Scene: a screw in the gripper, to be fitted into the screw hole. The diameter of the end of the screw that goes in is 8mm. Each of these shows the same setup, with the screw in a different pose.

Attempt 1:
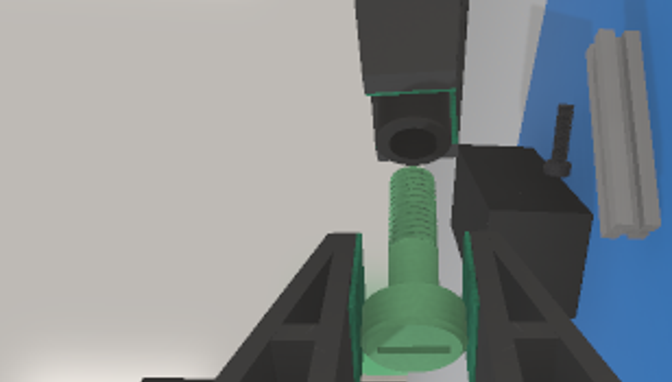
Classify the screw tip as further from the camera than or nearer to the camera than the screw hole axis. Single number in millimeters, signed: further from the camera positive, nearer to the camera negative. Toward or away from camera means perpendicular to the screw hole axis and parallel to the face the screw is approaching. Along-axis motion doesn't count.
3

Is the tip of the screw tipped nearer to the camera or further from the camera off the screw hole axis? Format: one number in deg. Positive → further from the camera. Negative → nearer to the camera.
8
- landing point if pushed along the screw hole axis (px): x=412, y=156
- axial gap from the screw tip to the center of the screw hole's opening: 5 mm

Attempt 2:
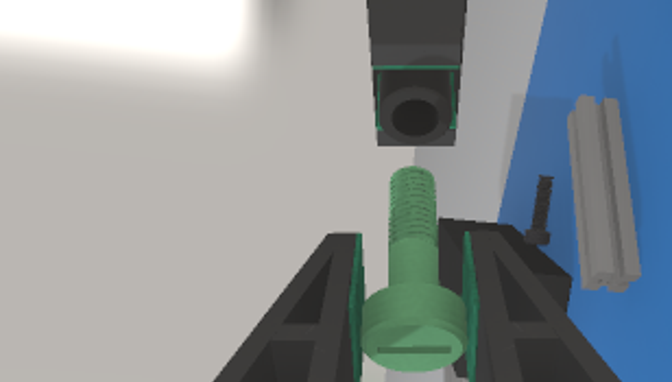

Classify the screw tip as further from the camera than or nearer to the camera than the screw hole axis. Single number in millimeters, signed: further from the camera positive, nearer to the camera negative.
4

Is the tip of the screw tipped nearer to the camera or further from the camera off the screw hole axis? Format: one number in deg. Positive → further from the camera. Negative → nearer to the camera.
-1
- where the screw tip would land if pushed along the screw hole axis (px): x=412, y=136
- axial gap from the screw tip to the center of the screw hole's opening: 11 mm

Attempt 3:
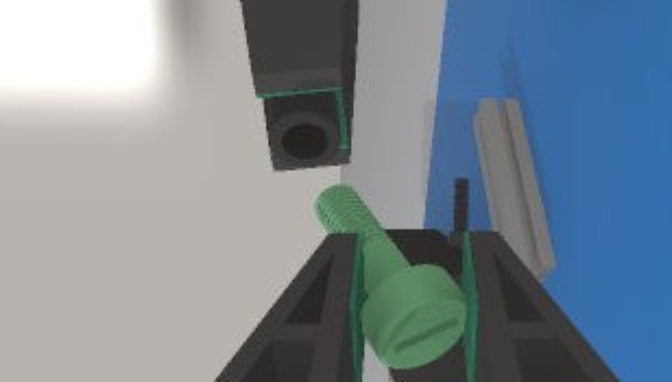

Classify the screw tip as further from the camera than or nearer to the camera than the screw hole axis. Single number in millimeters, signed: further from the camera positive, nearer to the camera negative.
2

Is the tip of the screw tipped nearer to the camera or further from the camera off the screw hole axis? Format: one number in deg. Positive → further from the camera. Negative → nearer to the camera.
7
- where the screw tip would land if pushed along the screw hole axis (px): x=330, y=150
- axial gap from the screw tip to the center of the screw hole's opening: 13 mm

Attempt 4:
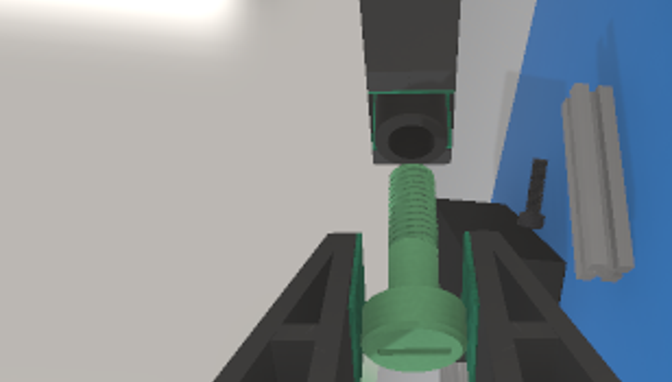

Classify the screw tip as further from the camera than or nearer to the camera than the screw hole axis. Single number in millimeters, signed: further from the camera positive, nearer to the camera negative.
0

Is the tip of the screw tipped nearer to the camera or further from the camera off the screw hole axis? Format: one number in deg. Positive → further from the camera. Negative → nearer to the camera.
0
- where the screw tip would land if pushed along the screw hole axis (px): x=411, y=142
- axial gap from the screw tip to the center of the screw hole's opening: 8 mm

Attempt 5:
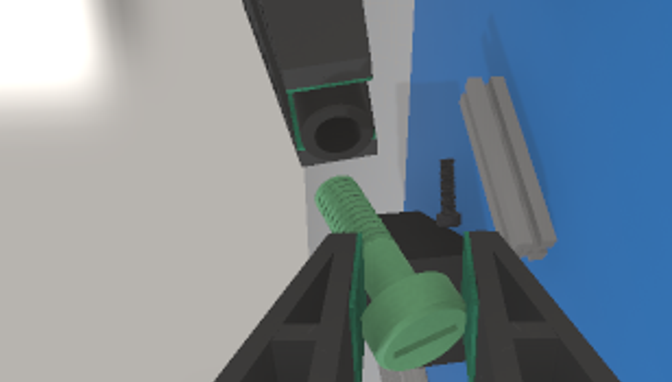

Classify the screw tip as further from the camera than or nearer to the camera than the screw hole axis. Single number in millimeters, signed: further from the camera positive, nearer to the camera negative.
2
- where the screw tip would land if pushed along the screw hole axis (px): x=325, y=146
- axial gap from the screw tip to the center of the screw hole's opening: 11 mm

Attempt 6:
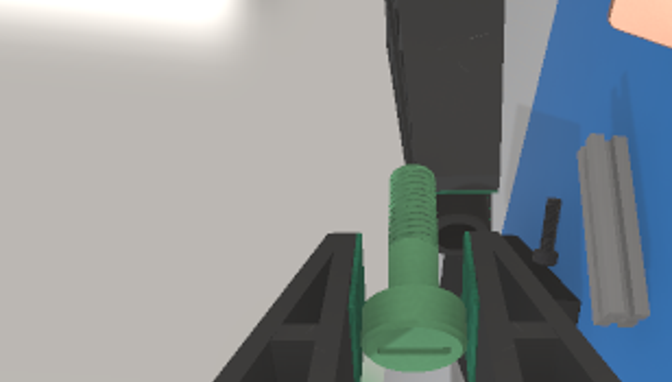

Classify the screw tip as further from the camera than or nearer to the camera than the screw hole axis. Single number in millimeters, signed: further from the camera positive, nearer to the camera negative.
-18

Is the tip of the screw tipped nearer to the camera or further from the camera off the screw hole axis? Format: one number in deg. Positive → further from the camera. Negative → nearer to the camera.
0
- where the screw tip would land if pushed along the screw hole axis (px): x=412, y=175
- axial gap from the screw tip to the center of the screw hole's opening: 1 mm

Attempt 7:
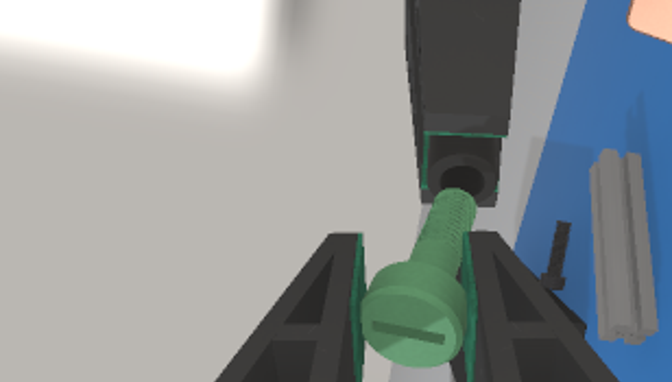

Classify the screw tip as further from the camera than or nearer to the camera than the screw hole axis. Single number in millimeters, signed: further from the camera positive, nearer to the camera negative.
-2

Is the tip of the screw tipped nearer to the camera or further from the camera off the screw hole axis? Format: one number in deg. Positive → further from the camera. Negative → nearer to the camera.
12
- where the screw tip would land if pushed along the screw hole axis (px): x=455, y=176
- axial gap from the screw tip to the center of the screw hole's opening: 8 mm
